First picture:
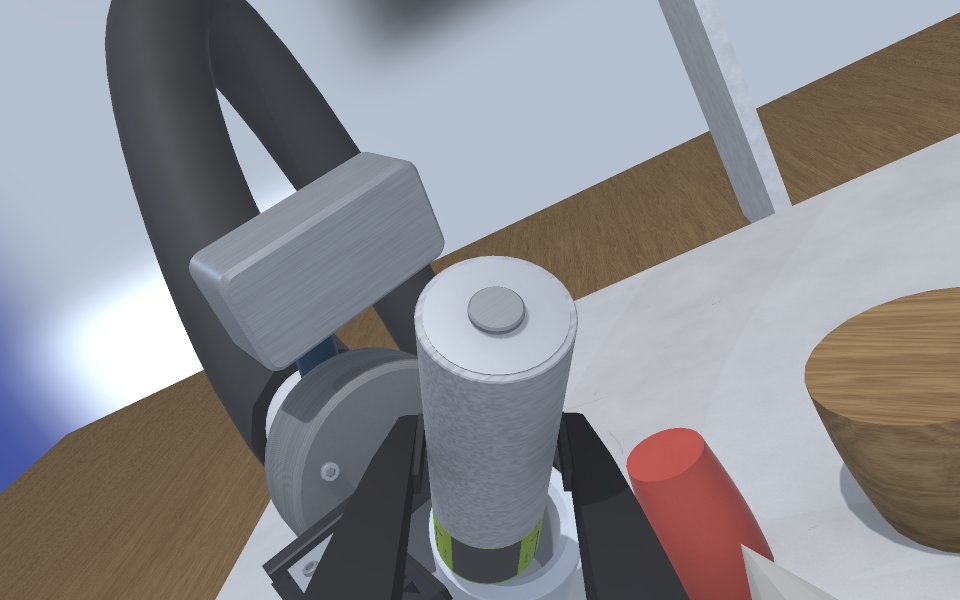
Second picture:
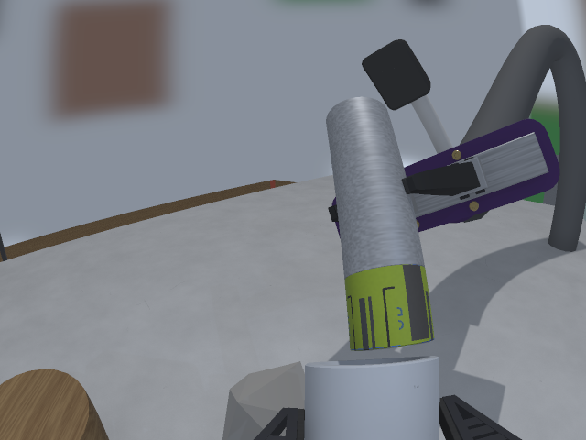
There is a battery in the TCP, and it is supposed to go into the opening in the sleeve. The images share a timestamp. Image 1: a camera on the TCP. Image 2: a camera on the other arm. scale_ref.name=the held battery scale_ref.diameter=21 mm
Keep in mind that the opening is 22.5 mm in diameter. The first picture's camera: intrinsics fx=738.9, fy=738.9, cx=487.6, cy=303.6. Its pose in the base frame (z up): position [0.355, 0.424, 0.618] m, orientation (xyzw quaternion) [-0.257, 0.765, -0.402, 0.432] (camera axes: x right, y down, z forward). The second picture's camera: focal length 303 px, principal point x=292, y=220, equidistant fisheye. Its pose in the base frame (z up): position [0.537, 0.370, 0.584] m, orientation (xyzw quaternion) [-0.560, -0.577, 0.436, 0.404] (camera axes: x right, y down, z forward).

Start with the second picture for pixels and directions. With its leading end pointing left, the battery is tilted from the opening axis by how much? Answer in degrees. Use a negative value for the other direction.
-3
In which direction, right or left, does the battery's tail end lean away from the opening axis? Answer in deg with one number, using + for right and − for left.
-3
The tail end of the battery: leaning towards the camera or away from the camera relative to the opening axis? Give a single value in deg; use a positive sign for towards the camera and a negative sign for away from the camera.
2
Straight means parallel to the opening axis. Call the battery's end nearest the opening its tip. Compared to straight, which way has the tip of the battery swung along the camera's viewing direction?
Away from the camera
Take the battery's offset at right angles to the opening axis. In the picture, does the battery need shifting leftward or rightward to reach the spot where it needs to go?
It needs shifting leftward.
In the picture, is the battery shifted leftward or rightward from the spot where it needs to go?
It's shifted rightward.
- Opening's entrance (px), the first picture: x=506, y=522
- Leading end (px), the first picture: x=487, y=532
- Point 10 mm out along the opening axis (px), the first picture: x=507, y=504
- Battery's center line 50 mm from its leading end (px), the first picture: x=492, y=397
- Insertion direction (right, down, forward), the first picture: [0.01, 0.60, 0.80]
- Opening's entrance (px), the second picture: x=372, y=361
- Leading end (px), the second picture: x=392, y=346
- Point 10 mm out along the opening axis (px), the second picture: x=371, y=321
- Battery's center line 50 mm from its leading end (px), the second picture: x=367, y=169
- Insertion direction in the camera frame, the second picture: [-0.01, 0.91, -0.41]
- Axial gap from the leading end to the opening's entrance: 3 mm
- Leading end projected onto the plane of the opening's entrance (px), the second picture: x=392, y=360
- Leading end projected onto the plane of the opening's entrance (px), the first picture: x=487, y=538
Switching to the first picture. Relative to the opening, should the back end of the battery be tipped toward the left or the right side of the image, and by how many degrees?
Toward the left side, 2 degrees
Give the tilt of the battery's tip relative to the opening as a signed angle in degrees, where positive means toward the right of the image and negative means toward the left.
-2°
